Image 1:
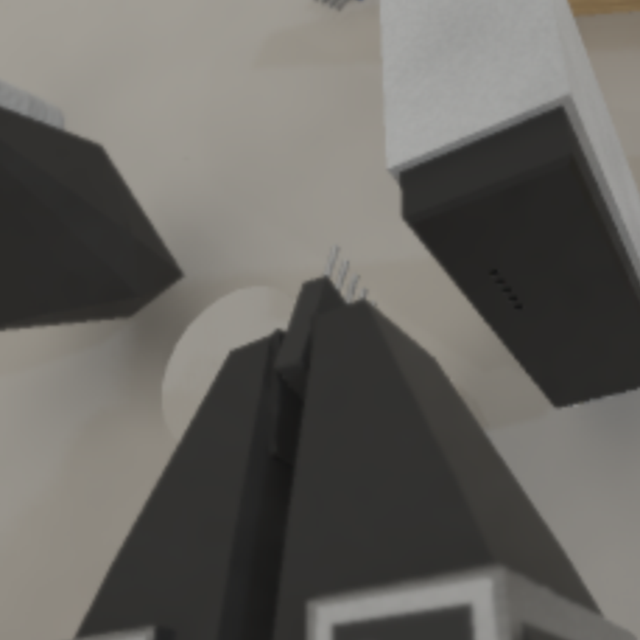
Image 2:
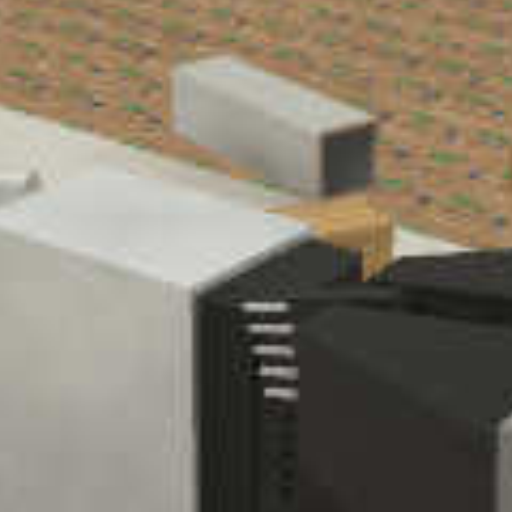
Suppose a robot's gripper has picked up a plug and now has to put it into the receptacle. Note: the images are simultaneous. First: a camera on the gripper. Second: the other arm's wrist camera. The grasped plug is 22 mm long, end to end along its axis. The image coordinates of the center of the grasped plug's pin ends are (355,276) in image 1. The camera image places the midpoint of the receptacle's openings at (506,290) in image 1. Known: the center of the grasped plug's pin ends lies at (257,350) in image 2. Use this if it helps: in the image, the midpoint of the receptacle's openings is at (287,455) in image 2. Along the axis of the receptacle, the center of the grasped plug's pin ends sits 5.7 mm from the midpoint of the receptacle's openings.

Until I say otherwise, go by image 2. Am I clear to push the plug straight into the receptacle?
Not yet. Swing the plug's tail end 11 deg toward the bottom of the picture and 12 deg to the far side, pivoting on its leading end. Shift the plug 1.1 cm toward the bottom of the picture and 2.3 cm to the far side. Then slide it straight in.

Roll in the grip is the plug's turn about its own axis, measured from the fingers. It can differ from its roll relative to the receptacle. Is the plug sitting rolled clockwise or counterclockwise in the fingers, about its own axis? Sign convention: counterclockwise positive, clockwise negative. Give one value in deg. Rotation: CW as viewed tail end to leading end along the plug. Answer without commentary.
-4
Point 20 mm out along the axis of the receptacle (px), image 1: (521,412)
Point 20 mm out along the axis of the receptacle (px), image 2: (423,506)
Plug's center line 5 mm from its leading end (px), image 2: (290,351)
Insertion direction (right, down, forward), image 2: [-0.80, -0.27, 0.54]
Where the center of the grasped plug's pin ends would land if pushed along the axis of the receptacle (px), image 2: (217,336)
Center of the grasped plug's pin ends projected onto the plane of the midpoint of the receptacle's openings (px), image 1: (354,241)
